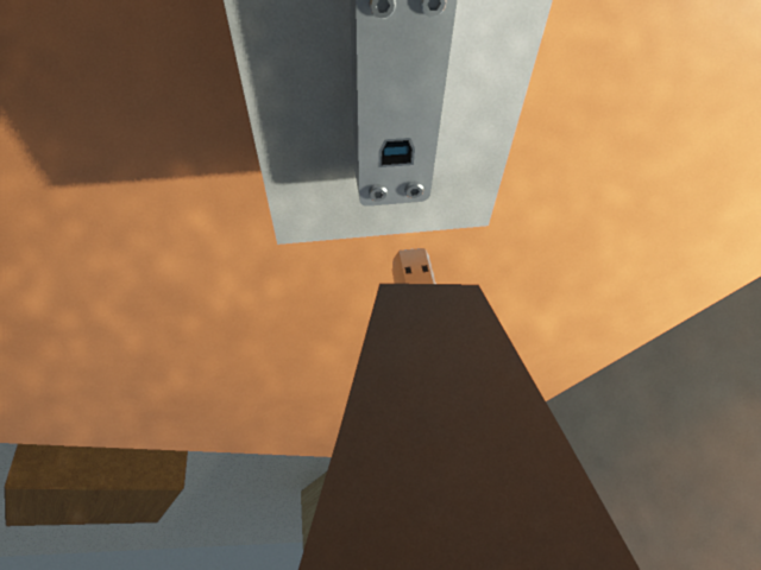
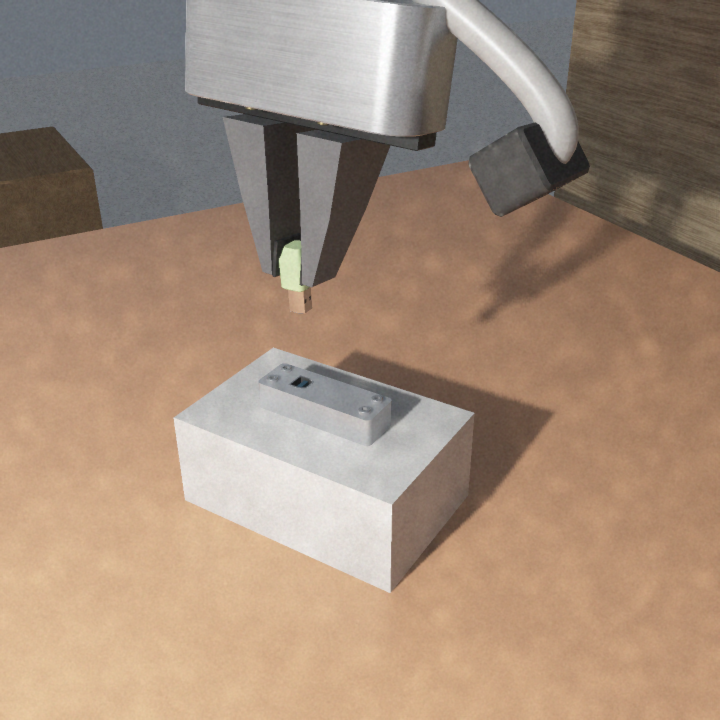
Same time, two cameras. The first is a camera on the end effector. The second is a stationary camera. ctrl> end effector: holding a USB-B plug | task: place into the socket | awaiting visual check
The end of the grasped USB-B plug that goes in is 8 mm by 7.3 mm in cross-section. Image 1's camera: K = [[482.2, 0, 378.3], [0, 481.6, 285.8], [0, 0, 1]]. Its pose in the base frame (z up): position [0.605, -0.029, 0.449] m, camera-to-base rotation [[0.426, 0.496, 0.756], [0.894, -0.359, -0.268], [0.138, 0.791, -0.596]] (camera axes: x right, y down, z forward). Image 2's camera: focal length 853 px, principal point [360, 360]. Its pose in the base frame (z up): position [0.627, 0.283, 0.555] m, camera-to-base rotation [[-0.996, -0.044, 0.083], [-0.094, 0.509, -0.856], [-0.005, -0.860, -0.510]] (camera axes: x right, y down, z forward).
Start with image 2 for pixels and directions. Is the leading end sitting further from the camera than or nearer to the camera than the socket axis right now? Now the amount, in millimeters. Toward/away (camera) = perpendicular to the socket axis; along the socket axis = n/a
Further, 2.6 mm
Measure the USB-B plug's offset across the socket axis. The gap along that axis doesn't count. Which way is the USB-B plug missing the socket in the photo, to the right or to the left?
It's missing it to the right.
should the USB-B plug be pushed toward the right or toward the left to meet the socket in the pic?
toward the left
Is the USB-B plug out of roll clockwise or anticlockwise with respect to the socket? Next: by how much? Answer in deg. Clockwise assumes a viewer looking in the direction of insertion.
0°
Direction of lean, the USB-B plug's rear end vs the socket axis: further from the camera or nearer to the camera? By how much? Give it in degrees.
Further, 2°
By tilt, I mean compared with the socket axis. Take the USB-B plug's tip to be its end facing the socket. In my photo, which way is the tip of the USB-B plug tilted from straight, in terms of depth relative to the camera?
Toward the camera
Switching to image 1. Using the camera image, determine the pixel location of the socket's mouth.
[396, 152]
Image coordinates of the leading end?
[410, 258]
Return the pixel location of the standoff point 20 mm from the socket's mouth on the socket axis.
[410, 204]
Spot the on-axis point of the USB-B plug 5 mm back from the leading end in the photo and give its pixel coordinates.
[414, 277]
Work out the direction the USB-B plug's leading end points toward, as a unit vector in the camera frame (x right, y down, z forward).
[-0.14, -0.82, 0.56]
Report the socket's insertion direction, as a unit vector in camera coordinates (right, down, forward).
[-0.14, -0.79, 0.60]
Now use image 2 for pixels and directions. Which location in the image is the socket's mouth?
[302, 382]
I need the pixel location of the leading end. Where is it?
[301, 309]
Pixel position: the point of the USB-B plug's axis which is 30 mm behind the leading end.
[296, 246]
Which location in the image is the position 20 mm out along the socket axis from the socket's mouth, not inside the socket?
[300, 344]
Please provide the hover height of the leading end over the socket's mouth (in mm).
36.4 mm
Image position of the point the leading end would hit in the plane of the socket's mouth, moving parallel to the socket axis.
[305, 379]
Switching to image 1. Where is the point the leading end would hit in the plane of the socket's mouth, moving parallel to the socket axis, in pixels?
[386, 154]
